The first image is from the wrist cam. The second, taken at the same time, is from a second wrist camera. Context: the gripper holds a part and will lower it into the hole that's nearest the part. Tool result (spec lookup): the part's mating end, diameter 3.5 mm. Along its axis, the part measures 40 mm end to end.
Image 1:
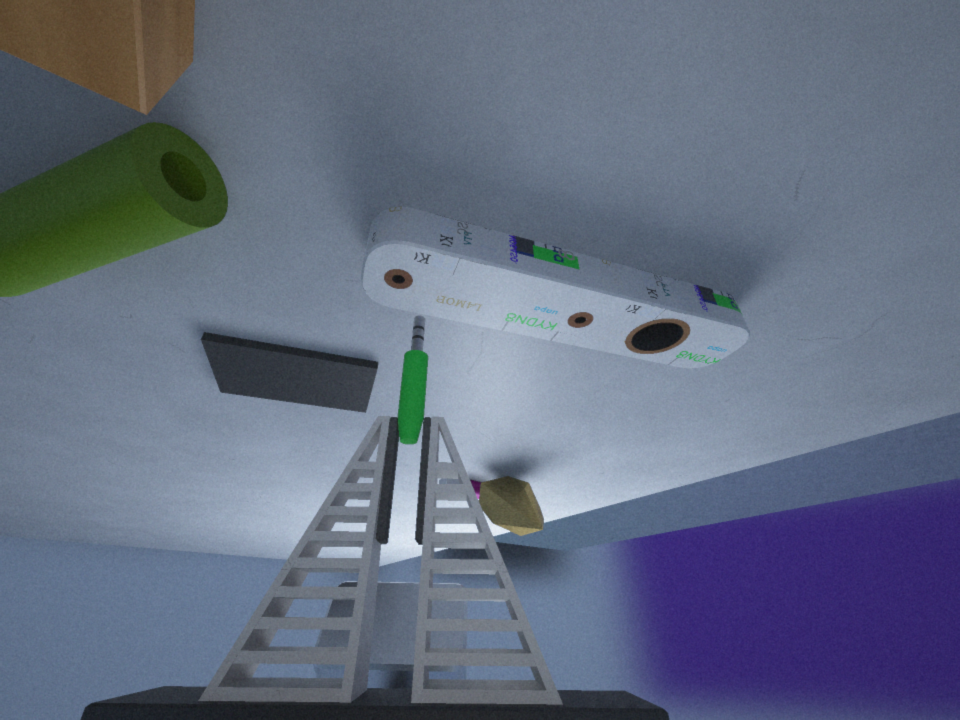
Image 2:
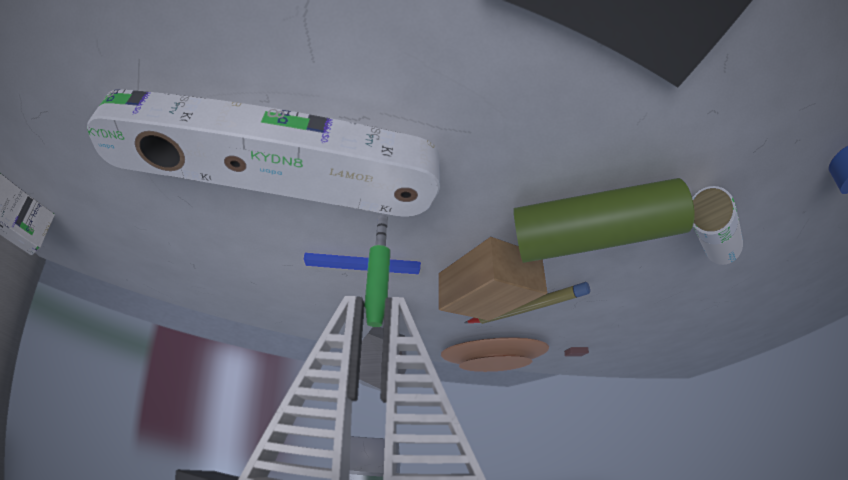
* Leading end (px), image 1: [419, 317]
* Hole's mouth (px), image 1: [398, 279]
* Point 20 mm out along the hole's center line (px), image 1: [391, 329]
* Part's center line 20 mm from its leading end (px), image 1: [414, 374]
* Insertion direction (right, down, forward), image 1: [0.01, -0.83, 0.56]
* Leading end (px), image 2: [383, 216]
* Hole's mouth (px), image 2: [405, 194]
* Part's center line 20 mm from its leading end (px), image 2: [378, 266]
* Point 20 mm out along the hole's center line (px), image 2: [403, 240]
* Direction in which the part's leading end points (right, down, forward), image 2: [0.01, -0.84, 0.54]
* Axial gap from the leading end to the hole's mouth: 12 mm
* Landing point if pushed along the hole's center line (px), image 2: [385, 188]
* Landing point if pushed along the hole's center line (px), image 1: [422, 287]

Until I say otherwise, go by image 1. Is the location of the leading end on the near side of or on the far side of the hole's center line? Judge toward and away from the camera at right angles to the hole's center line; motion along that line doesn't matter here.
Far side

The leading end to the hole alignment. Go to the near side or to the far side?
Near side

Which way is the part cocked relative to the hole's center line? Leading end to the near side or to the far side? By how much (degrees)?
Near side, 1 deg
